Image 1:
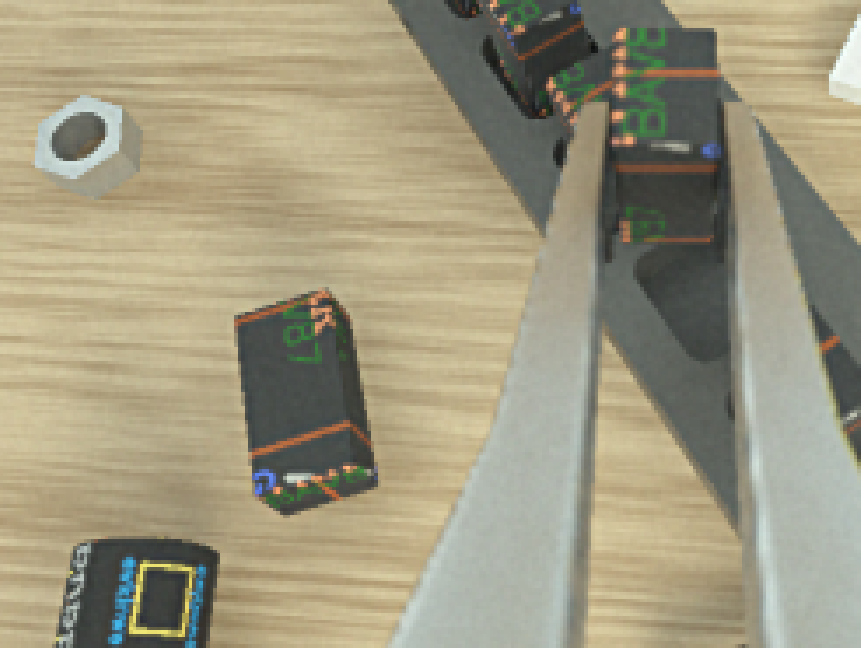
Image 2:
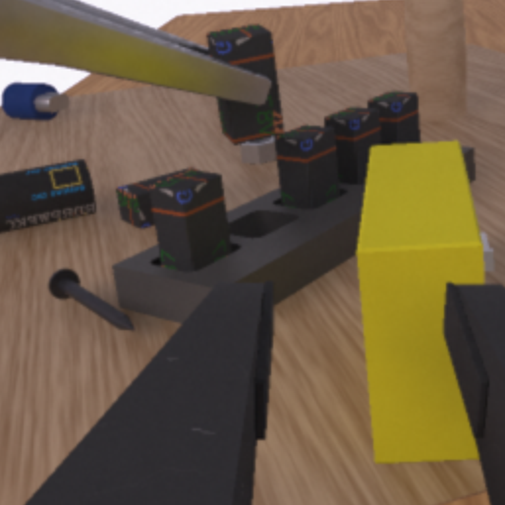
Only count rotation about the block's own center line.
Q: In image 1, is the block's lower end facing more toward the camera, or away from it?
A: Away
